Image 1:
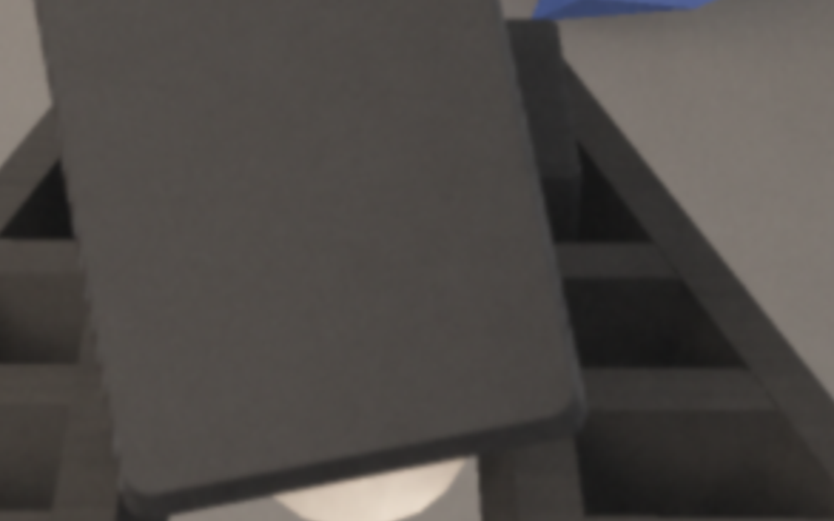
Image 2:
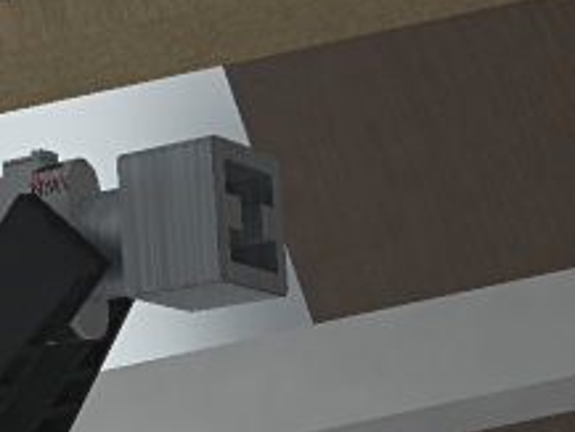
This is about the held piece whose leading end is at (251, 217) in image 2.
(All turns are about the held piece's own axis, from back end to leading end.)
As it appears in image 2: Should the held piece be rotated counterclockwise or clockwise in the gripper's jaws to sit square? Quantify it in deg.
11° counterclockwise

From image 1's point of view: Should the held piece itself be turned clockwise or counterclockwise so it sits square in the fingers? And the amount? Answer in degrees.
11° clockwise
